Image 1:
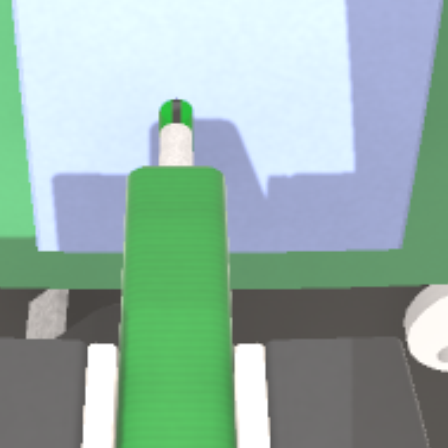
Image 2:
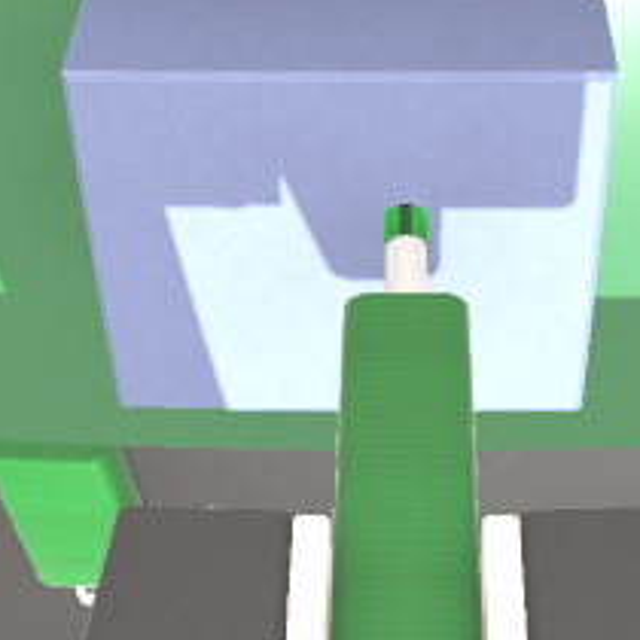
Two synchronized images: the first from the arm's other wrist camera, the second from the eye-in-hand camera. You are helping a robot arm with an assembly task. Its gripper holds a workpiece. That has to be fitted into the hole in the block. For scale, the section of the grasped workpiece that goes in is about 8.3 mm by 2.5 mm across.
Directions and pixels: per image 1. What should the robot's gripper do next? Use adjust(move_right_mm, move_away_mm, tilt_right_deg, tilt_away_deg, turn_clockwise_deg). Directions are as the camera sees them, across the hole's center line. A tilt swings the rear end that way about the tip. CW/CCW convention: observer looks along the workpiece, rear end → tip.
adjust(0.0, 0.0, 0, 0, 0)
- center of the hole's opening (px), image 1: (176,139)
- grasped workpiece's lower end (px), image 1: (176,160)
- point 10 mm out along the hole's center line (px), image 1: (176,229)
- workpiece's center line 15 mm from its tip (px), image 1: (176,306)
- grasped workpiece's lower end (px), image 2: (406,282)
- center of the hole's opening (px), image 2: (405,254)
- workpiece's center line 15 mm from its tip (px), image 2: (406,473)
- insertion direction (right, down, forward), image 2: [0.00, -0.55, 0.83]
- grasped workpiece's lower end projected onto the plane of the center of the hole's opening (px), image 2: (406,254)
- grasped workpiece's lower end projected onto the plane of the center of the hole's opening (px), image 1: (176,139)
